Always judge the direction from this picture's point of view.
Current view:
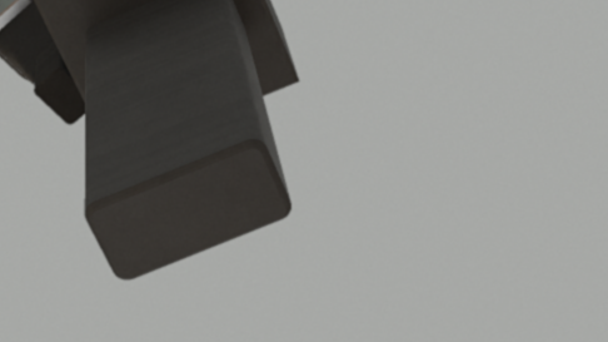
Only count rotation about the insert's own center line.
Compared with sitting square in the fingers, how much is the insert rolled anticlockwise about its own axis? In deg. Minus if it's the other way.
-19.3
